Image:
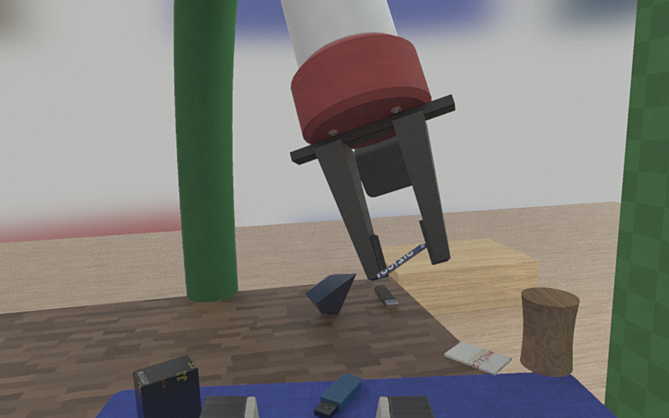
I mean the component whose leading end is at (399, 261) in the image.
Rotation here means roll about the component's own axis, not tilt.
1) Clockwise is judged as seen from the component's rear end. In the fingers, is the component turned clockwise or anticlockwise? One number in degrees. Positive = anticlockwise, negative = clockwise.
-19
